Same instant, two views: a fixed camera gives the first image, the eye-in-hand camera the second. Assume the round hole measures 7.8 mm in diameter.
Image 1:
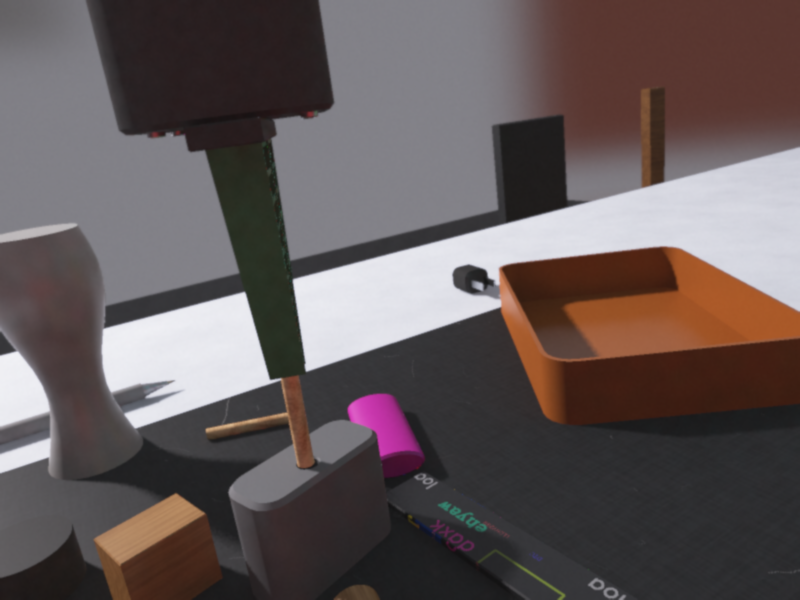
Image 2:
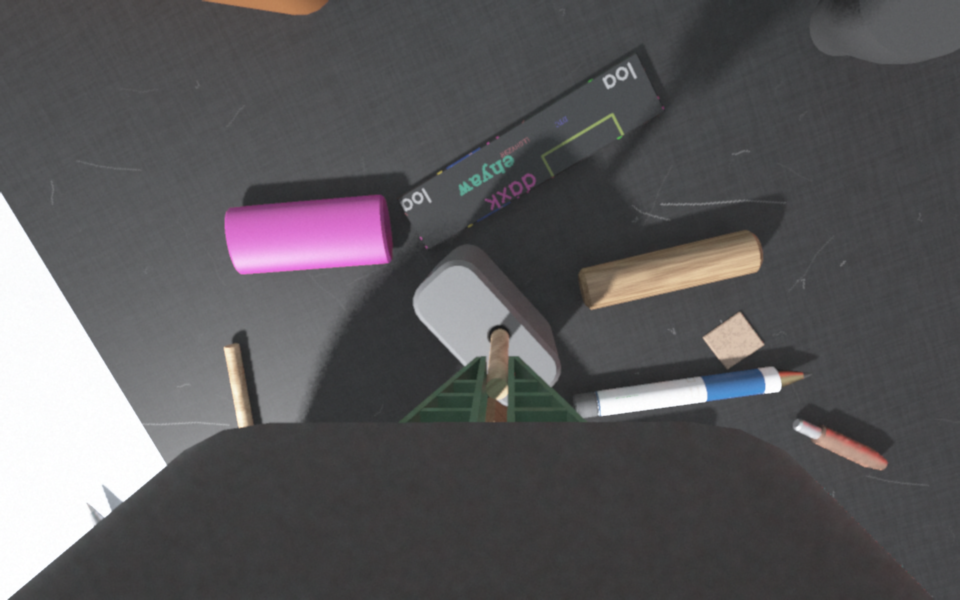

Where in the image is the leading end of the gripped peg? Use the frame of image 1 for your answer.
(306, 463)
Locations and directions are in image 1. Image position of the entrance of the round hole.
(308, 462)
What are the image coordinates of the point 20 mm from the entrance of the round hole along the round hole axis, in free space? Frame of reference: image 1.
(298, 414)
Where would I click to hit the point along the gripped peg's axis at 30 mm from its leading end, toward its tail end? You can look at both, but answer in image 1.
(291, 389)
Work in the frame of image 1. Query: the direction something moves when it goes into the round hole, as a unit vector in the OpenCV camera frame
[0.12, 0.95, 0.29]
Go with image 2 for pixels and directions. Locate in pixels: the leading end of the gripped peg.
(500, 337)
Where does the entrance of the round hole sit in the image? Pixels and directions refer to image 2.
(499, 335)
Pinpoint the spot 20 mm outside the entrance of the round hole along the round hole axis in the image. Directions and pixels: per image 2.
(498, 354)
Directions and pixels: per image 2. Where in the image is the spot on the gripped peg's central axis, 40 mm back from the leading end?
(497, 380)
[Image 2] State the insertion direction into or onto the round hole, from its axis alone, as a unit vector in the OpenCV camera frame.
[0.05, -0.23, 0.97]
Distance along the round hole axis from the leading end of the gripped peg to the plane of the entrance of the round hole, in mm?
0.2 mm
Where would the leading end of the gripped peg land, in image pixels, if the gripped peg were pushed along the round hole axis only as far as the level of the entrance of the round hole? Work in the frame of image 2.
(500, 337)
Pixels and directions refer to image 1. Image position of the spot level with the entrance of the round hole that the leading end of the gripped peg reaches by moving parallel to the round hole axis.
(306, 463)
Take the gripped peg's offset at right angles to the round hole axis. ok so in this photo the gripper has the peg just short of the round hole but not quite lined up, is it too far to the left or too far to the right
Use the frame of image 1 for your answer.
too far to the left
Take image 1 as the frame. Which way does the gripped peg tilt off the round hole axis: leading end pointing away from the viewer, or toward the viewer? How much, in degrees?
0 degrees
